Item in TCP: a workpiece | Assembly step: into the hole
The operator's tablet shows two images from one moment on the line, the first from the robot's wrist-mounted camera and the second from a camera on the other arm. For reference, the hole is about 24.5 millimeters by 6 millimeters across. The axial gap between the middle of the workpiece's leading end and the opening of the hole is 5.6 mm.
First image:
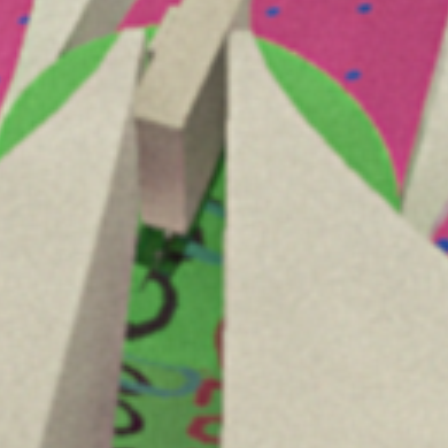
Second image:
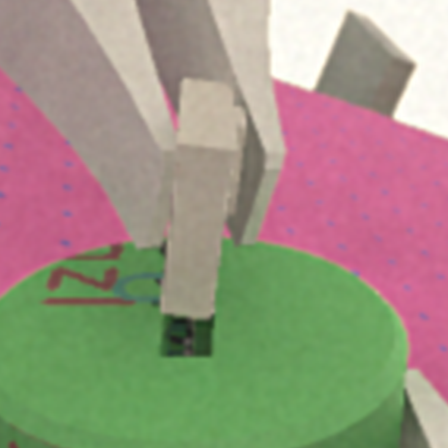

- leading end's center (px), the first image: (198,148)
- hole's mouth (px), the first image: (187,188)
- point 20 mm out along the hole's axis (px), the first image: (207,78)
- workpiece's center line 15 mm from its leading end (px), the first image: (195,61)
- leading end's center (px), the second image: (187,270)
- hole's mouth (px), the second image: (189,305)
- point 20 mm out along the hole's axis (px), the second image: (186,148)
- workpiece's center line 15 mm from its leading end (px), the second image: (202,148)
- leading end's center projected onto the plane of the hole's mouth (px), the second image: (188,312)
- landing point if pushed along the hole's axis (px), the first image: (193,177)
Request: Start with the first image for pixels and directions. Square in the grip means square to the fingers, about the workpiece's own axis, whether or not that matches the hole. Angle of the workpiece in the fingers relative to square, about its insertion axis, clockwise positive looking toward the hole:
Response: +18°
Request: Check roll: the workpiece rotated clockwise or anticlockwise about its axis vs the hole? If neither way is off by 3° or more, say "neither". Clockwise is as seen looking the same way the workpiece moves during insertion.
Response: neither
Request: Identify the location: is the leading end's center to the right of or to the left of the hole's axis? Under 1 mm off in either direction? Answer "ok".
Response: ok
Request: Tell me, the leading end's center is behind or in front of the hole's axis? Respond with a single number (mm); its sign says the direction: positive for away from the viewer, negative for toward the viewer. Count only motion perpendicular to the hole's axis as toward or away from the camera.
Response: +1.8
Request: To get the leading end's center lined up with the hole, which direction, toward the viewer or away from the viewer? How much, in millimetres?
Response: toward, 1.8 mm
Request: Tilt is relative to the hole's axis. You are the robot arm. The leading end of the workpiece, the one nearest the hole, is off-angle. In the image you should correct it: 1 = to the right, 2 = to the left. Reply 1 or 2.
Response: 2
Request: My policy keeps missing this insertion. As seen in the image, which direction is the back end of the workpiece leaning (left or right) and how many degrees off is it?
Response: Left, 8 degrees
